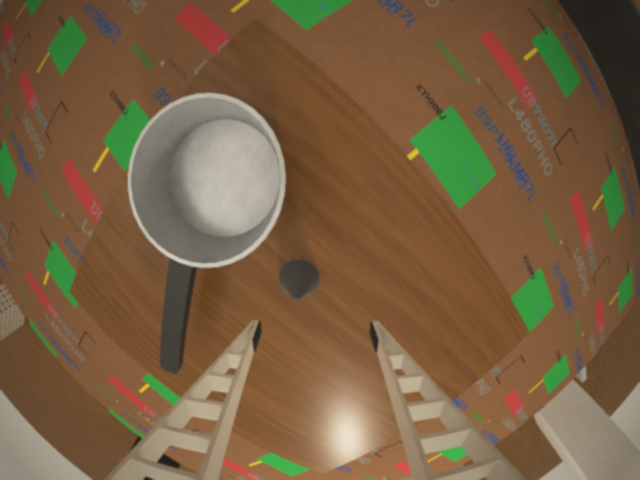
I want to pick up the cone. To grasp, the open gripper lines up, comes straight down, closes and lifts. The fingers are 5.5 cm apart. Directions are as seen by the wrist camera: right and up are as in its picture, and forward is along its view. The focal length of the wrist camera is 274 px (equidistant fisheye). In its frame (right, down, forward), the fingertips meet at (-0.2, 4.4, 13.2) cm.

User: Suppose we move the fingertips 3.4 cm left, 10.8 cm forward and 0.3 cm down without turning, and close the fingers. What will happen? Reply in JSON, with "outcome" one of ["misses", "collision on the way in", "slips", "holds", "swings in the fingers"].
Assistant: {"outcome": "holds"}

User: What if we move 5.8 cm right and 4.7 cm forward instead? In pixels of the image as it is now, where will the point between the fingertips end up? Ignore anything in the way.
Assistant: (401, 304)

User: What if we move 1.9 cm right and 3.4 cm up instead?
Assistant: (355, 260)

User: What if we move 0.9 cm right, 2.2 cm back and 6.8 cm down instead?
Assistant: (332, 457)

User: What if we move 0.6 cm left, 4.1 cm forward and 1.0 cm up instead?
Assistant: (306, 293)
